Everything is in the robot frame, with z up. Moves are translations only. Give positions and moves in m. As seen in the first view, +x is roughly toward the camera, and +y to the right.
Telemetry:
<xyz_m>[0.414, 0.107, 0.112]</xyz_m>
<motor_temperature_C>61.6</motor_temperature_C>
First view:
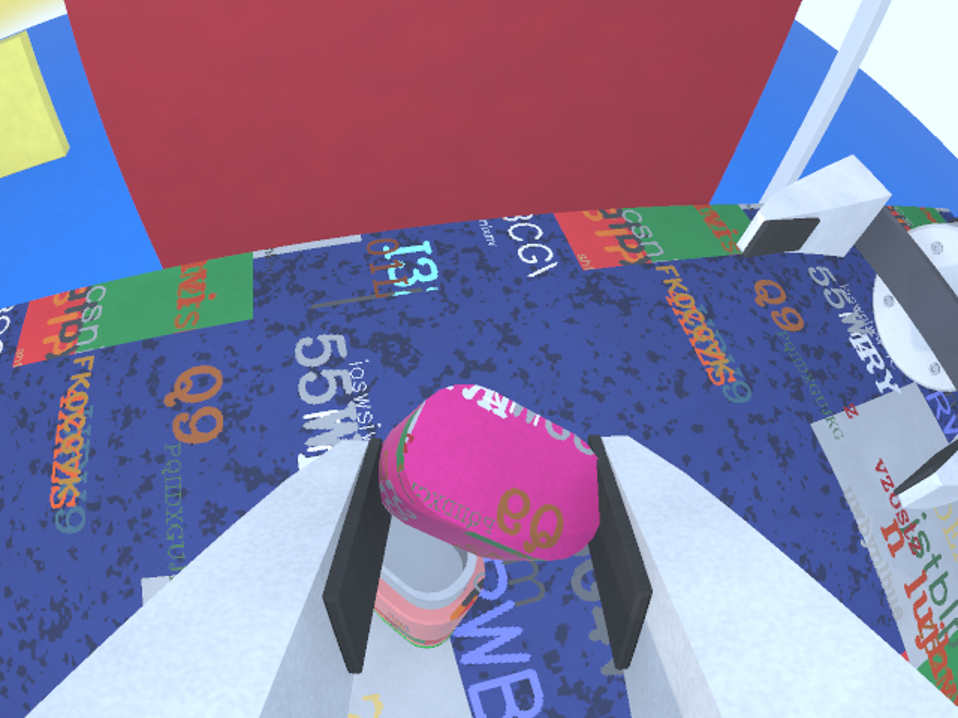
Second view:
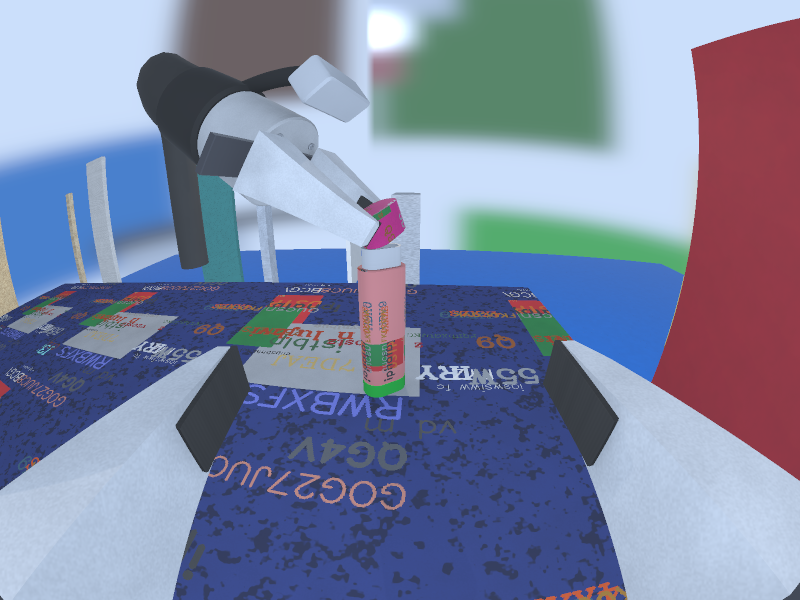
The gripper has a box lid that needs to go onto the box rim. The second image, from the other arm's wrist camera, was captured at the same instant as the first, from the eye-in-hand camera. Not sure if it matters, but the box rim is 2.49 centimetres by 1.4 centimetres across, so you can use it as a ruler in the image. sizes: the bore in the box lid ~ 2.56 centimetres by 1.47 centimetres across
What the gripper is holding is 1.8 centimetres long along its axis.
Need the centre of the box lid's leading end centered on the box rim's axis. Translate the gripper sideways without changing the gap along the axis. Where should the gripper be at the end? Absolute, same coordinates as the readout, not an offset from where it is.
[0.420, 0.098, 0.112]
